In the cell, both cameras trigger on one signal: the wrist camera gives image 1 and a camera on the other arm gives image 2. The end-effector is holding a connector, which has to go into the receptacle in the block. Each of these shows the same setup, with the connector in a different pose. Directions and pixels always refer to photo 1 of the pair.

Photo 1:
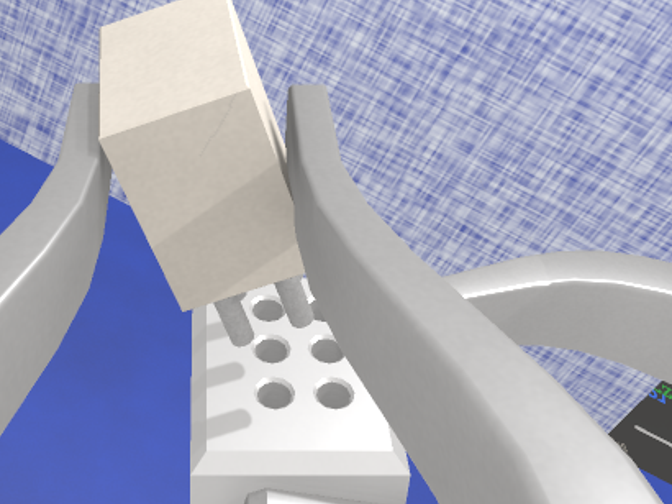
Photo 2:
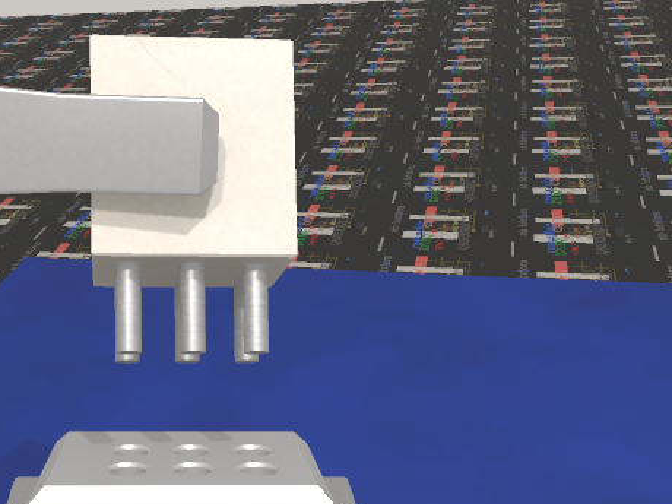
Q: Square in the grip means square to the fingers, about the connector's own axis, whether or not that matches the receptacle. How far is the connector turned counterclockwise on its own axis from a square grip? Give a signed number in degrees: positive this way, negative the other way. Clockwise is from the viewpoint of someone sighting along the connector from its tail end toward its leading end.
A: 5
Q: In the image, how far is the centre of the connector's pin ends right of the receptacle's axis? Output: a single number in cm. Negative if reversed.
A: -0.54
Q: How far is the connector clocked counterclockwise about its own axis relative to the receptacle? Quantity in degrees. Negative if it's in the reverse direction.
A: 5
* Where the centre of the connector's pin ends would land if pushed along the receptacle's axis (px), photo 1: (260, 349)
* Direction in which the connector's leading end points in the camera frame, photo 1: [0.32, 0.80, 0.51]

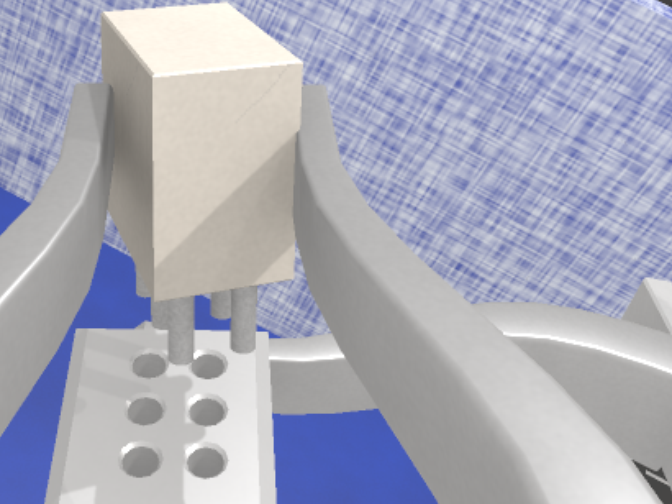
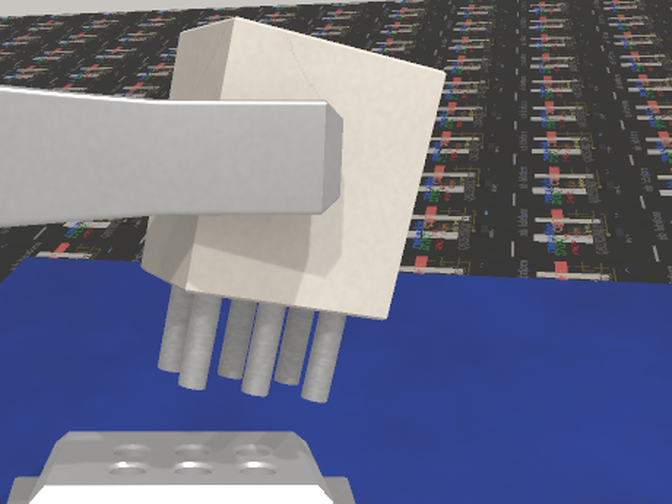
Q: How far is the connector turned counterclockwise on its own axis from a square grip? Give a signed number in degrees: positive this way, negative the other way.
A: 18
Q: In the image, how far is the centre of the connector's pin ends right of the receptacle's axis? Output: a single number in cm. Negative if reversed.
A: 0.23
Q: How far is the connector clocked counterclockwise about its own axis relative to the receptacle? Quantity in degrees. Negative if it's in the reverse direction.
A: 19
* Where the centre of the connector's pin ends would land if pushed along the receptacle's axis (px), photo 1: (193, 375)
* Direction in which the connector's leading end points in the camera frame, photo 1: [-0.01, 0.94, 0.34]

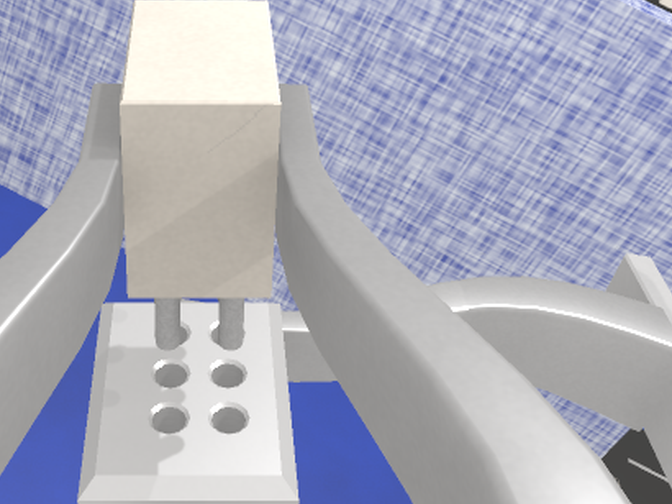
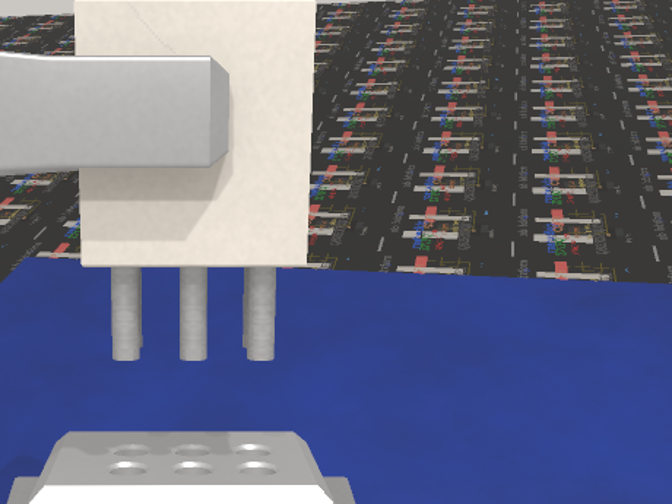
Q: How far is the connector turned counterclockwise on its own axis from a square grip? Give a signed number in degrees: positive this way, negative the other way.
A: 0
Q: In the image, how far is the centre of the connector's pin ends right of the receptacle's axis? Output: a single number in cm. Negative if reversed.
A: 0.00
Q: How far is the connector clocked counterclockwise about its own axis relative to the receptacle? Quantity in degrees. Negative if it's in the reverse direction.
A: 0
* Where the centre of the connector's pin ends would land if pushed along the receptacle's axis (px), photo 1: (199, 373)
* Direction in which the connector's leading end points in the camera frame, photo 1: [-0.01, 0.87, 0.50]

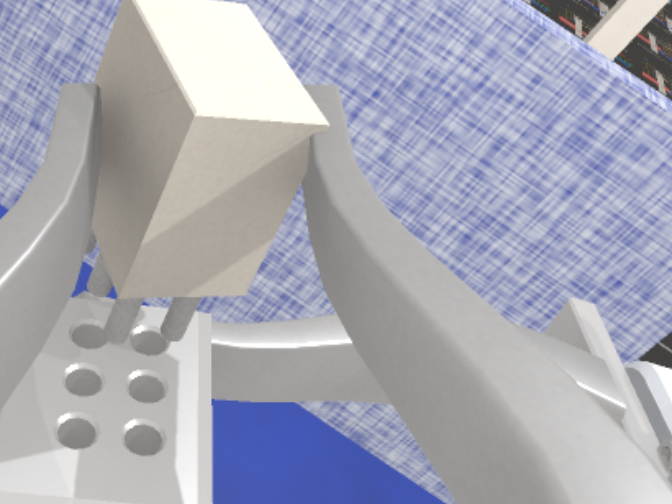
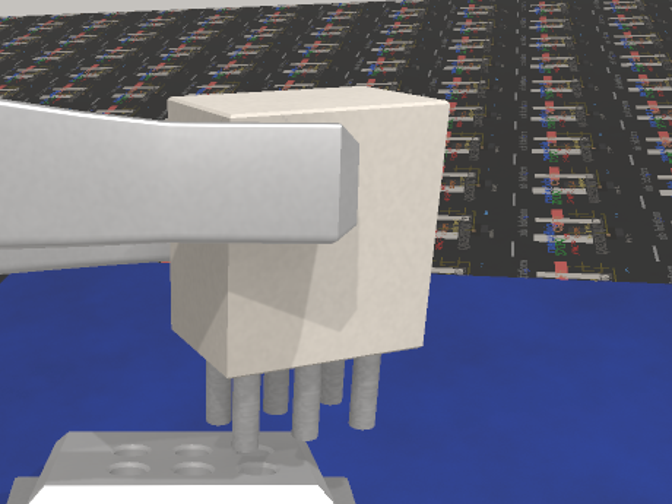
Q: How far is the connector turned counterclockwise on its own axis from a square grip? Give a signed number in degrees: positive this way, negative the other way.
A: 21
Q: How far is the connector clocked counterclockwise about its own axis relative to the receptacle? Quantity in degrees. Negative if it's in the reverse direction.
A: 21
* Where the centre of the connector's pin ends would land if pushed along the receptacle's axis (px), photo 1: (122, 314)
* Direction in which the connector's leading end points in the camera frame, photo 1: [-0.34, 0.81, 0.49]

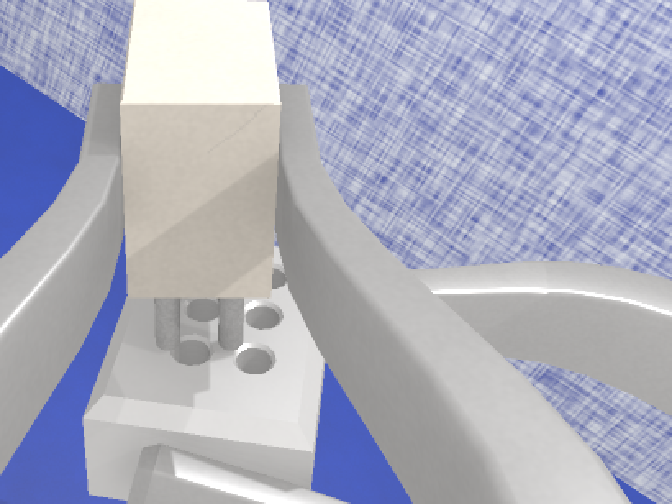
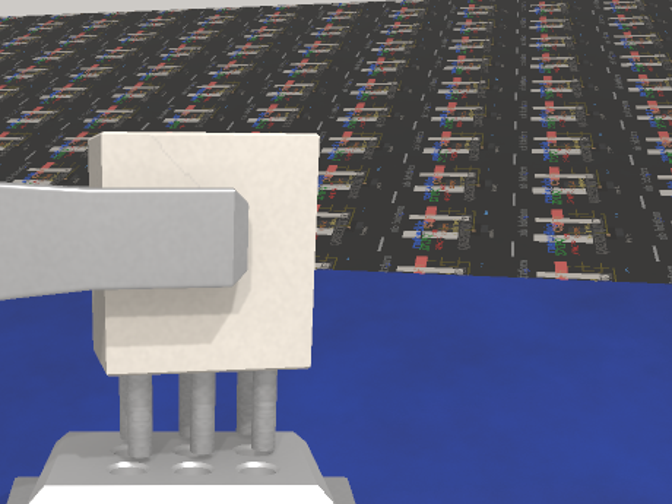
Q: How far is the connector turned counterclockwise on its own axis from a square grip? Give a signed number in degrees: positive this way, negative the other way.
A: 0
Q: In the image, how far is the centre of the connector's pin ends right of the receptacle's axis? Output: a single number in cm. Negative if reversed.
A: -0.45
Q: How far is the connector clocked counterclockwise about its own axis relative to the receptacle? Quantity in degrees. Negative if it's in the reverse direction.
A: 10
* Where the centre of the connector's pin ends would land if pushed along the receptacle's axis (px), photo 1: (199, 303)
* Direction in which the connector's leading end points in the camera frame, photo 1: [-0.01, 0.87, 0.50]
